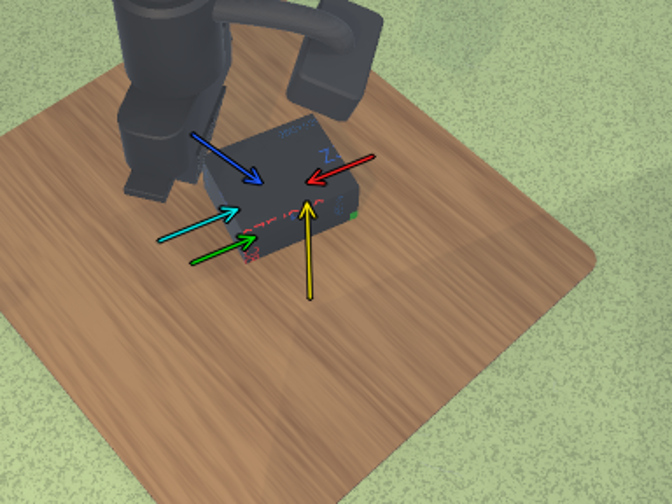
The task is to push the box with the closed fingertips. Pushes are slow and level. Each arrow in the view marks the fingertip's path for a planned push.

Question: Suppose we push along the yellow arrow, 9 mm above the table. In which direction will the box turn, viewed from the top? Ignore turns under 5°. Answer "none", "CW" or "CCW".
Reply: CCW

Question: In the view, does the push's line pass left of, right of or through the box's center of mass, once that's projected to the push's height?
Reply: Right of it

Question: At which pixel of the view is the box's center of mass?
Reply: (279, 187)

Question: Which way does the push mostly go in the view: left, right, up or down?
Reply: up

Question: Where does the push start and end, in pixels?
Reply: From (310, 298) to (307, 203)
